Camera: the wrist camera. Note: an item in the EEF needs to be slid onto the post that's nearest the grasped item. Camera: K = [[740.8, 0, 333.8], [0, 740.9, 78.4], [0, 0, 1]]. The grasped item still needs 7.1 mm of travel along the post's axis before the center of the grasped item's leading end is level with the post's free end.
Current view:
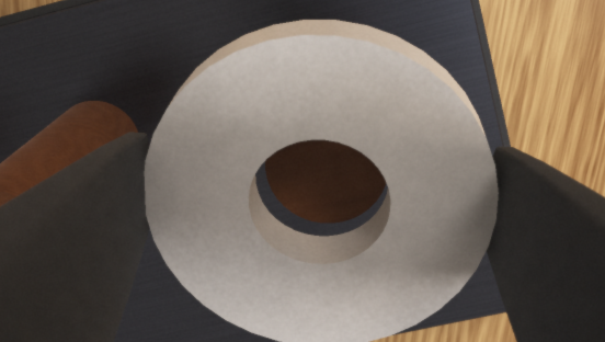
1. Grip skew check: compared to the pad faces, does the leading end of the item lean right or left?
Right
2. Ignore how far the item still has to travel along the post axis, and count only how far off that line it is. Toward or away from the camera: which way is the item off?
Toward the camera
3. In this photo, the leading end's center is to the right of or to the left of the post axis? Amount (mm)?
0.5 mm left
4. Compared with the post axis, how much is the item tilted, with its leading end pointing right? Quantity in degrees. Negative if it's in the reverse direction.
-1
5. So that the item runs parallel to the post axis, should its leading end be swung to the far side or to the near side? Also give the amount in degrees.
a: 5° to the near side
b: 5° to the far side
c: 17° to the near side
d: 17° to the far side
b
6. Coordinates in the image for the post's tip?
(326, 167)
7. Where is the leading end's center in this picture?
(322, 178)
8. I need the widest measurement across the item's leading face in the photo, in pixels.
332
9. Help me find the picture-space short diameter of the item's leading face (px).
293
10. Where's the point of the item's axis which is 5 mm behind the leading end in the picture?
(320, 193)
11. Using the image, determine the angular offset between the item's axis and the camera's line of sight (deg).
29
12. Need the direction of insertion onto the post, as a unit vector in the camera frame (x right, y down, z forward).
[0.05, -0.27, 0.96]
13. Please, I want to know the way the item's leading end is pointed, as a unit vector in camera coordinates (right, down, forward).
[0.04, -0.36, 0.93]
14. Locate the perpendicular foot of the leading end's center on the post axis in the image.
(324, 183)
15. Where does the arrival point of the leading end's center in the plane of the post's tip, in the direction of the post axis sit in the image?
(324, 162)
